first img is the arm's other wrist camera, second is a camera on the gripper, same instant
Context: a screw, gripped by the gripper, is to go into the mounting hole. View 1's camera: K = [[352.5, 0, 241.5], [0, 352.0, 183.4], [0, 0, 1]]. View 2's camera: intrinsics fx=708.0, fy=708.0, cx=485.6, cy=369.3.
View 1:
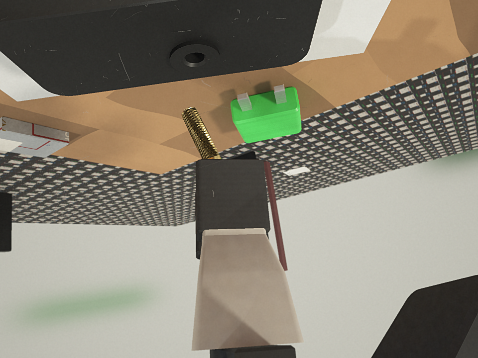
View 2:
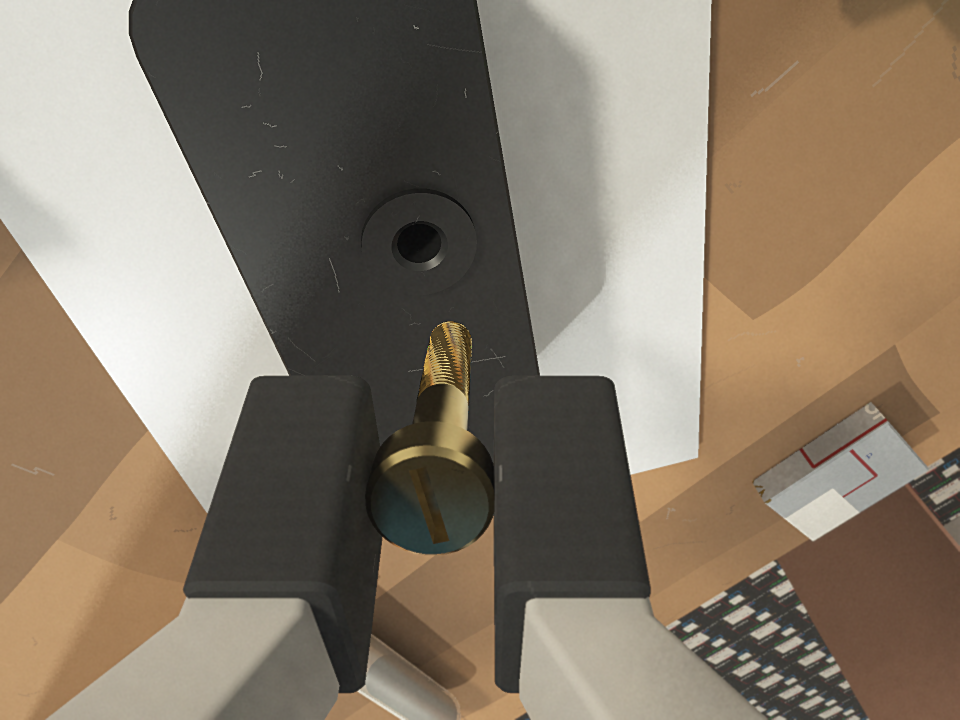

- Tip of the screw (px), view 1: (189, 112)
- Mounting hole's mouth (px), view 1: (195, 59)
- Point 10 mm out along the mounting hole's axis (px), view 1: (198, 84)
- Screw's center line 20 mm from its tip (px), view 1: (211, 159)
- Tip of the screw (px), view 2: (450, 340)
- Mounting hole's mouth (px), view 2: (419, 246)
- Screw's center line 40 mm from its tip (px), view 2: (429, 505)
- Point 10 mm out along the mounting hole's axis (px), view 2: (426, 280)
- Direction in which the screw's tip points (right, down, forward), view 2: [0.00, -0.40, 0.92]
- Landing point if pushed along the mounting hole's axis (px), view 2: (435, 268)
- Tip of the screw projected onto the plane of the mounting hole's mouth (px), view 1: (183, 63)

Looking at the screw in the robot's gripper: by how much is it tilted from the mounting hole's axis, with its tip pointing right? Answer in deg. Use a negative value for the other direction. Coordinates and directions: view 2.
+7

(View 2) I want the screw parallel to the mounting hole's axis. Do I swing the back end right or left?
Right

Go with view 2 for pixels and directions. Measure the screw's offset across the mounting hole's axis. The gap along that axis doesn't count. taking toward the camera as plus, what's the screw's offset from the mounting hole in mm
-4 mm

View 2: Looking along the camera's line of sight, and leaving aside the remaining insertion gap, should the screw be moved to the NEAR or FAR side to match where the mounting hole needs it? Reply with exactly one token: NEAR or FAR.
NEAR

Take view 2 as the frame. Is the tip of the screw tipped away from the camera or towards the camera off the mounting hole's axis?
Away

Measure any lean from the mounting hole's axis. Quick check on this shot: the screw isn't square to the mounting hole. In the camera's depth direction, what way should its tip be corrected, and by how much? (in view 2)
Toward the camera, 17°

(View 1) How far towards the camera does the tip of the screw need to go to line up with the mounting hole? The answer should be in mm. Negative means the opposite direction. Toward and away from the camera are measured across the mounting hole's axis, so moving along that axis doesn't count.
+2
